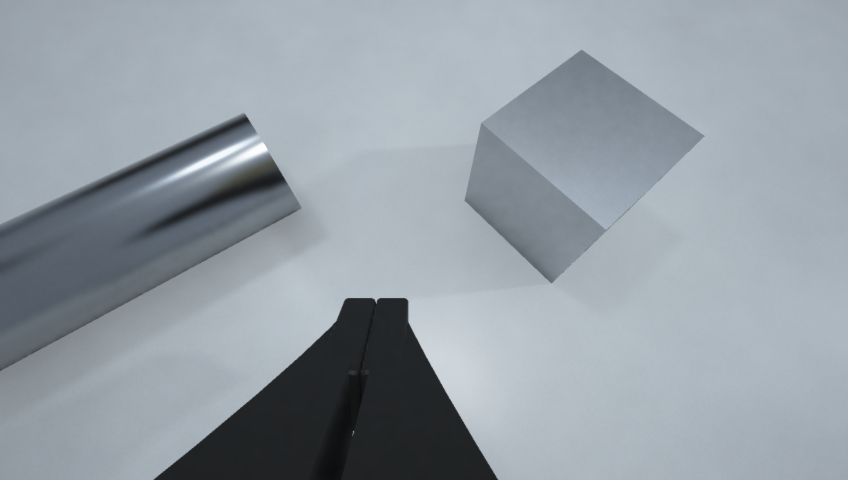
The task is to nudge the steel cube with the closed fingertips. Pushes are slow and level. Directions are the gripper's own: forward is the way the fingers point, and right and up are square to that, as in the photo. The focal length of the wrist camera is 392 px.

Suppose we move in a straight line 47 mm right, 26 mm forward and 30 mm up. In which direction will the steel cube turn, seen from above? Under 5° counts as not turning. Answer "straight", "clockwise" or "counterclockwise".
straight

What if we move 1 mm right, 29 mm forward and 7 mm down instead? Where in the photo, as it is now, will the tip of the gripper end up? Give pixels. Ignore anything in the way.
(388, 295)

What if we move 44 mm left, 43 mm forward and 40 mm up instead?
(246, 138)
